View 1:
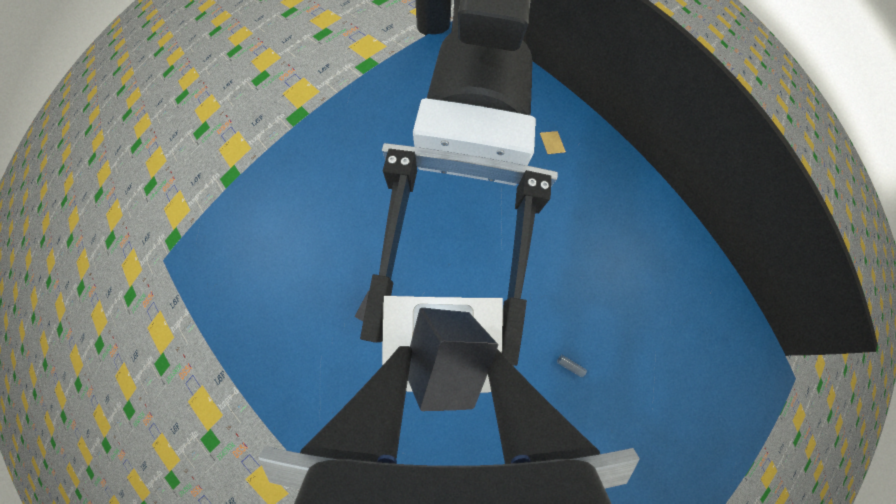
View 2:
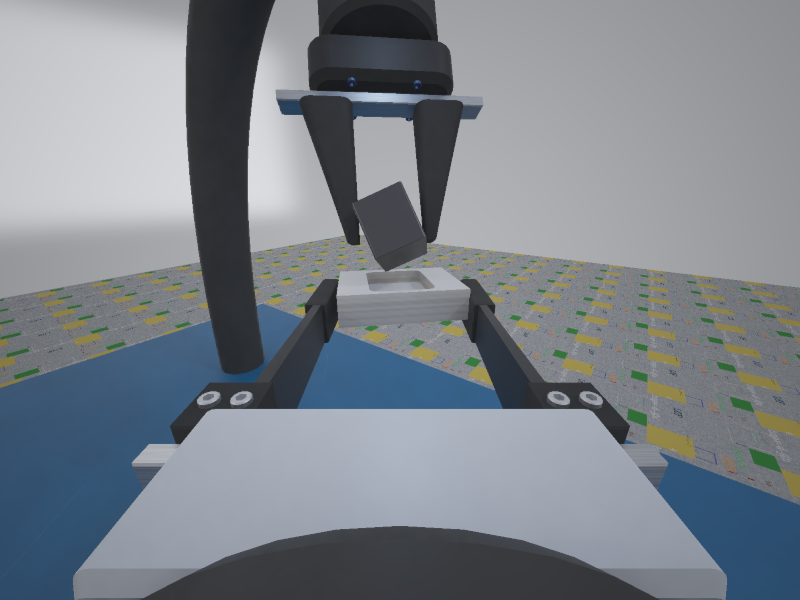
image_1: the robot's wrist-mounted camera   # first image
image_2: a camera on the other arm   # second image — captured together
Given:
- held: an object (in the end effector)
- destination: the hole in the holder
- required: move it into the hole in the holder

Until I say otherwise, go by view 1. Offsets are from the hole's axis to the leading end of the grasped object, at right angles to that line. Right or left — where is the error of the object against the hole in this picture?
Left

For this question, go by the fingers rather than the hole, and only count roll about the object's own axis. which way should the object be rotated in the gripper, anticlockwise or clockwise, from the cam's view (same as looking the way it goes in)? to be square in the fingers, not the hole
anticlockwise

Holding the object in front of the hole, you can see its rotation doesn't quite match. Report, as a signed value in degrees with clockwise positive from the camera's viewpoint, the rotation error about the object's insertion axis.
+9 degrees

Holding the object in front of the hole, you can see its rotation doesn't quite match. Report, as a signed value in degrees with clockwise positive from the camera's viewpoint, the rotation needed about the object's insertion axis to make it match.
-9 degrees

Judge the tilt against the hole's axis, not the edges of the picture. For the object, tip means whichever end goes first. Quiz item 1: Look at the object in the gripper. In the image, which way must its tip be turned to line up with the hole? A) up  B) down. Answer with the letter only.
B

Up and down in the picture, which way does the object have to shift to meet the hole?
Down

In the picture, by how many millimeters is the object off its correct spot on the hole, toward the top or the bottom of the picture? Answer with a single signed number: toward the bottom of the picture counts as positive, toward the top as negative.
-1.8 mm

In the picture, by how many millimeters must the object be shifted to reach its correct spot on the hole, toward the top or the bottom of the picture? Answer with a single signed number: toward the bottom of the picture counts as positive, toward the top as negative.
+1.8 mm

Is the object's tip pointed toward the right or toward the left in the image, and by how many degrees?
Toward the left, 19°

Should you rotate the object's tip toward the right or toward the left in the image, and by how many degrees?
Toward the right, 19°
